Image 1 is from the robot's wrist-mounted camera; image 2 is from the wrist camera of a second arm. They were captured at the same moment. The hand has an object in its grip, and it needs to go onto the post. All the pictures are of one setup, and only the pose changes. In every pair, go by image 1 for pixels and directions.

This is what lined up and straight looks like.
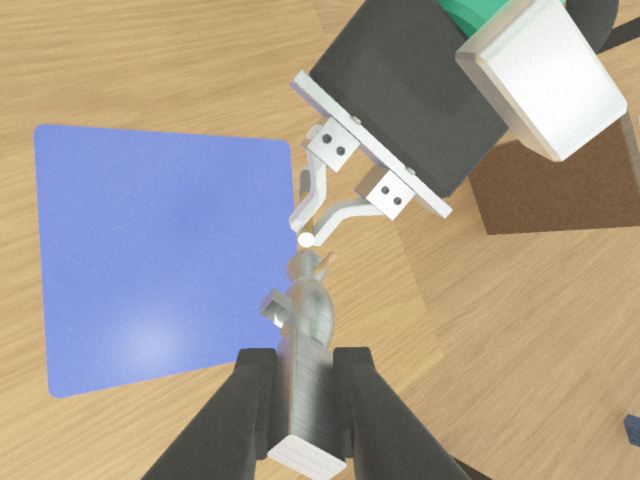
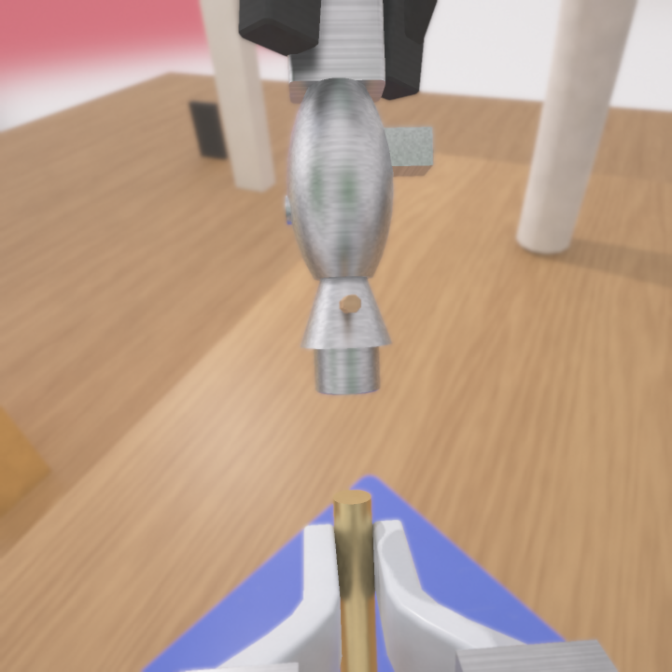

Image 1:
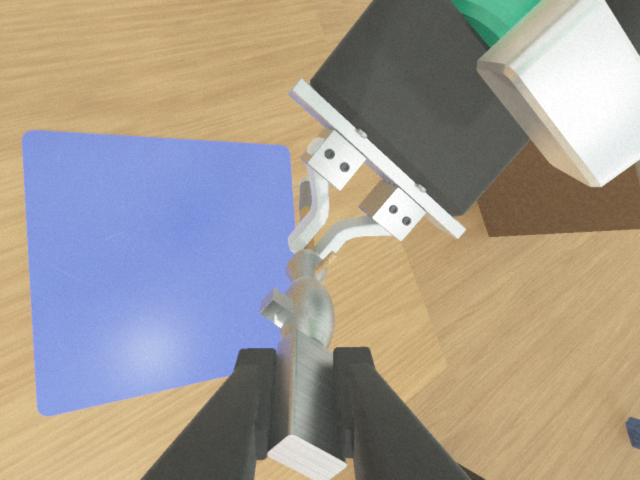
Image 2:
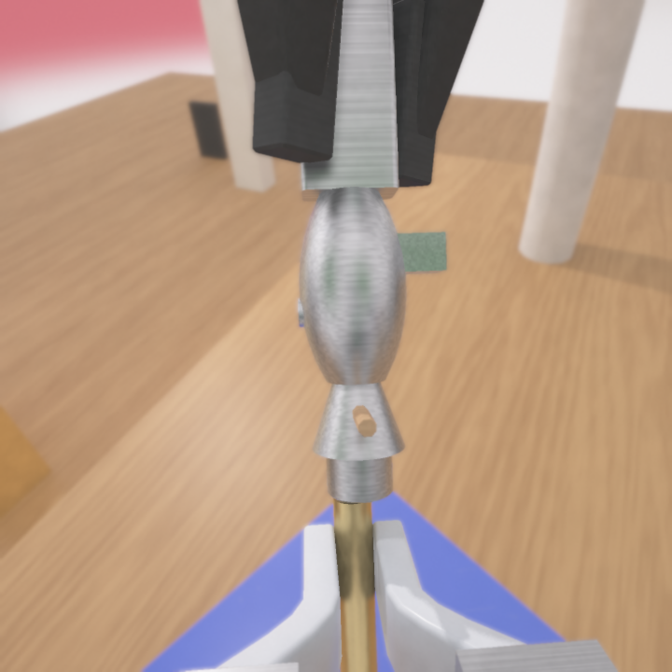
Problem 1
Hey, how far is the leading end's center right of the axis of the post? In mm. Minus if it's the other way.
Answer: 0
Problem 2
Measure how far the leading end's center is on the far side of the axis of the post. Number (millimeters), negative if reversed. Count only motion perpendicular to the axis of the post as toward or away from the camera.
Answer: -2

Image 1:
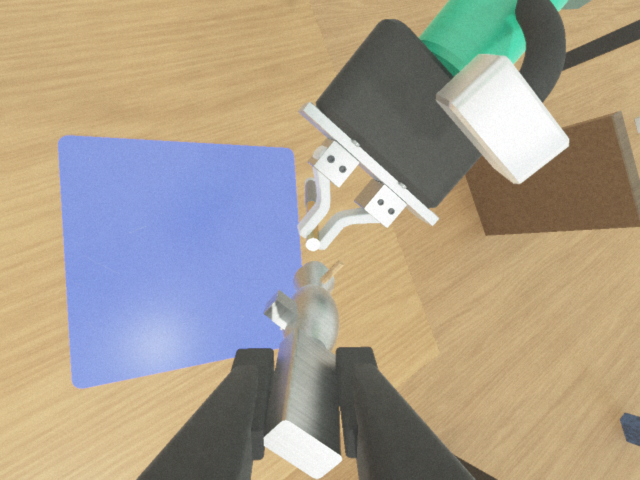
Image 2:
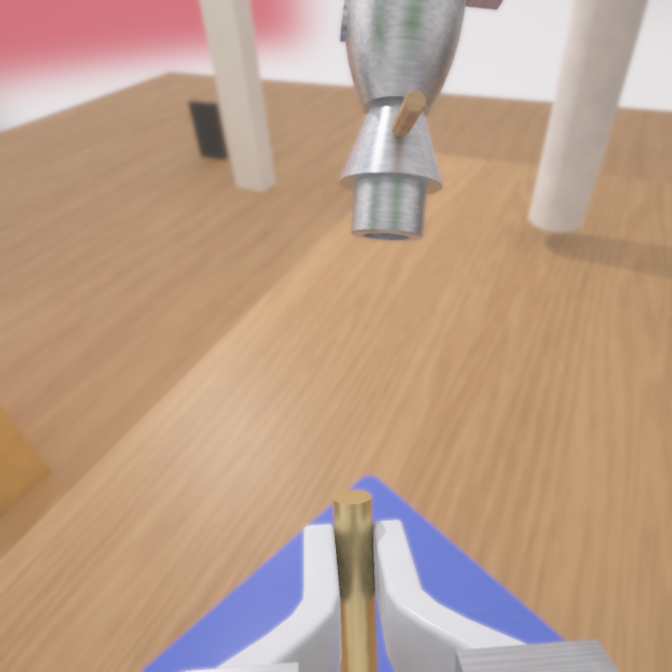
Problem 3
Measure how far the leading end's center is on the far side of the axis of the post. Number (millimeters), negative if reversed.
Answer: -10

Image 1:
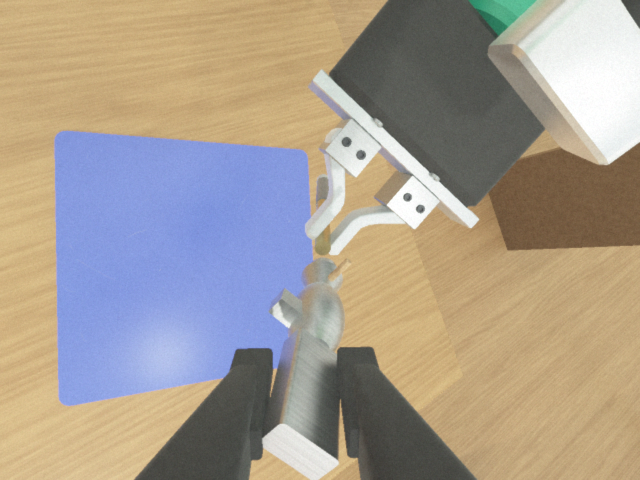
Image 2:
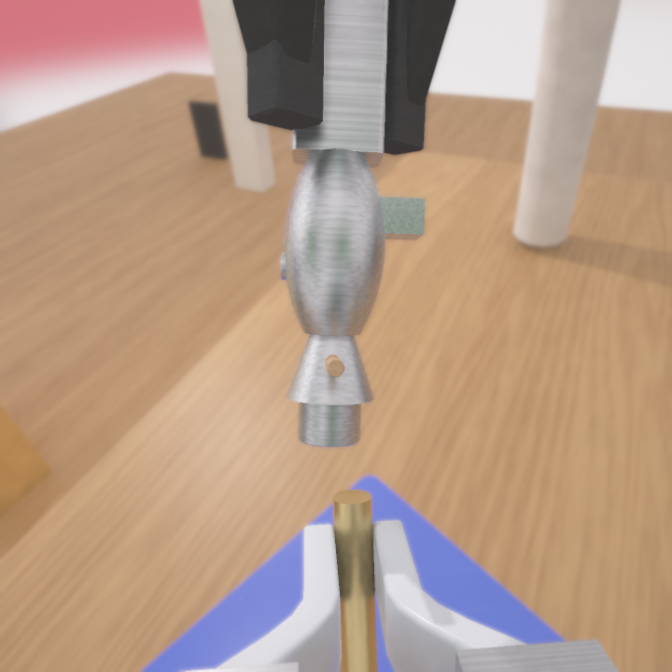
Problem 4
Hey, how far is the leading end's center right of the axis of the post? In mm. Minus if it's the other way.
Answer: 0
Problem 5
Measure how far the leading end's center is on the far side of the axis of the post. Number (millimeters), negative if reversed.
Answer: 5

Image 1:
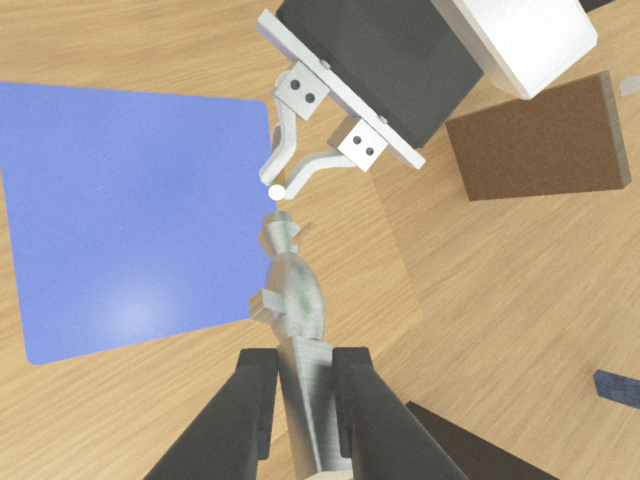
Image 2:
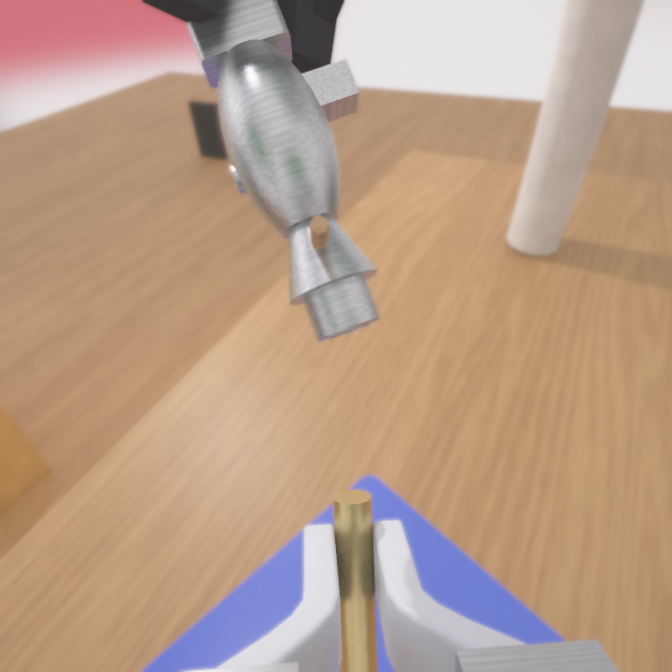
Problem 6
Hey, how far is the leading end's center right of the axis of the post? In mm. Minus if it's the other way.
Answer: 0
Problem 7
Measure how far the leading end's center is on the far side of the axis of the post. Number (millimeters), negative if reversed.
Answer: -2
